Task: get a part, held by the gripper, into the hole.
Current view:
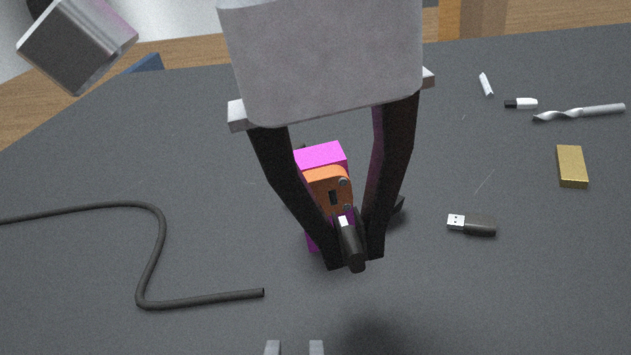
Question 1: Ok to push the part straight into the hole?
Yes. It's lined up and straight, so guide it straight in.
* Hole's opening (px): (333, 197)
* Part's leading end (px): (342, 223)
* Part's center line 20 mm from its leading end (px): (351, 245)
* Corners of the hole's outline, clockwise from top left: (328, 191), (335, 189), (337, 203), (330, 205)
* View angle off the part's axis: 42 degrees
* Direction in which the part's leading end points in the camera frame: [-0.18, -0.54, 0.82]
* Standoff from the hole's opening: 26.6 mm
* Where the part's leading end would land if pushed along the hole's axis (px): (333, 197)
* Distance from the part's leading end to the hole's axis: 0.0 mm
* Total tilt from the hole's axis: 0 degrees
